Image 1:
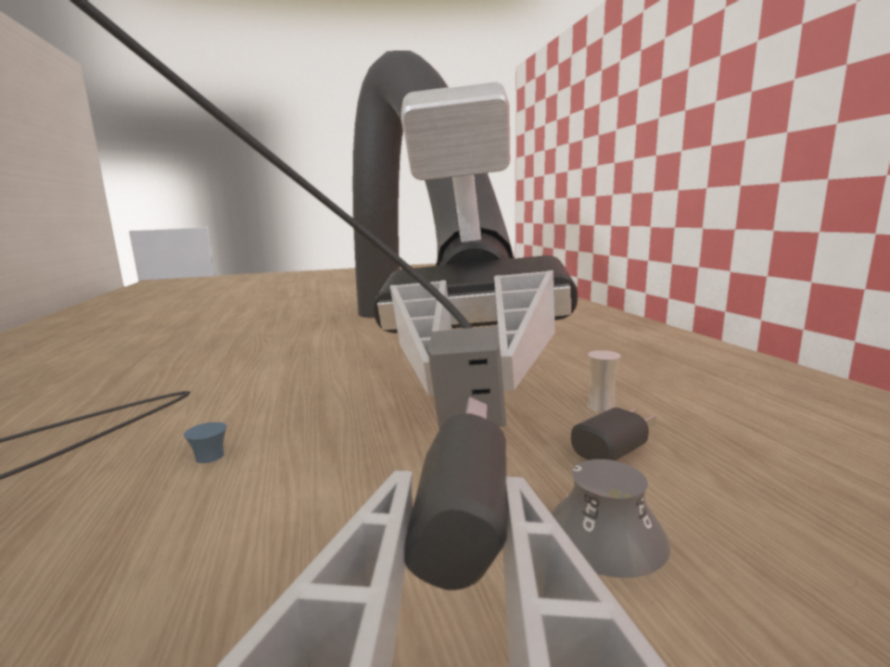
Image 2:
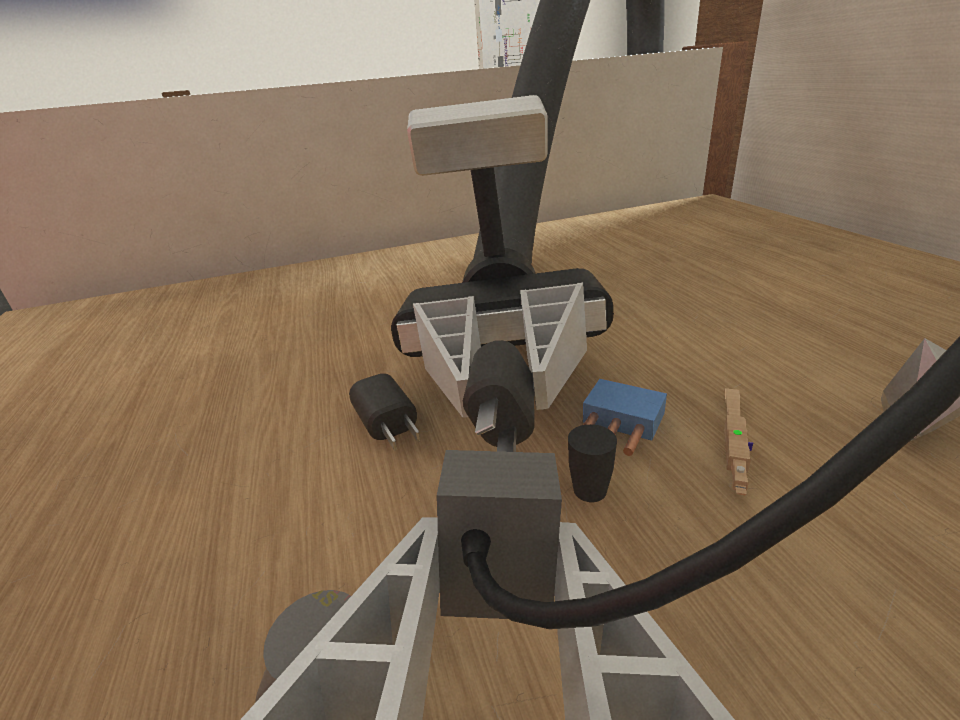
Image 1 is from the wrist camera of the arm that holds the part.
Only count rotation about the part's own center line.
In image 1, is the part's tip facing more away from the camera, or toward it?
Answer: away
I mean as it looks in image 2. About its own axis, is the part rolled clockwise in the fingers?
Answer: no
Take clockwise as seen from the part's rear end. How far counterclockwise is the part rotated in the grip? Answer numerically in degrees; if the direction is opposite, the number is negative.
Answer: -23
